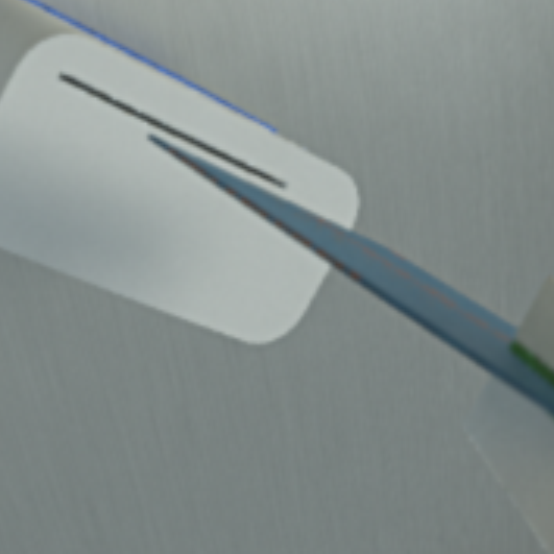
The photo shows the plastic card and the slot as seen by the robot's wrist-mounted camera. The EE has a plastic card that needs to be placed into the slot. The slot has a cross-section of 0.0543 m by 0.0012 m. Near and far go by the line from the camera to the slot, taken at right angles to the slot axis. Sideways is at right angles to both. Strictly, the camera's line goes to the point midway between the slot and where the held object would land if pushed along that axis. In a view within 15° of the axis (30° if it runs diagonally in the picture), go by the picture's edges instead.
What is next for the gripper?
It's lined up and straight, so guide it straight in.
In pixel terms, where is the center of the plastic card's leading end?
(277, 198)
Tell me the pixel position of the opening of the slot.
(181, 135)
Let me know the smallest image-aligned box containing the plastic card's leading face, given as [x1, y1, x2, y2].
[153, 136, 382, 249]
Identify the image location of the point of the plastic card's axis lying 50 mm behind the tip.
(490, 335)
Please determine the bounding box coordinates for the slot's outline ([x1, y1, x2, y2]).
[63, 75, 283, 188]
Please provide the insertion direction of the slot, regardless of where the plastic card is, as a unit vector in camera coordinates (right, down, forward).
[-0.42, -0.23, 0.88]
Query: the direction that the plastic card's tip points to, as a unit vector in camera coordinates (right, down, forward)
[-0.42, -0.23, 0.88]
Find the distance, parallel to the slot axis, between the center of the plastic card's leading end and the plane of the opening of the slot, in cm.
3.14 cm
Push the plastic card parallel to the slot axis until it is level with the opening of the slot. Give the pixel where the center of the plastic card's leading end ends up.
(181, 135)
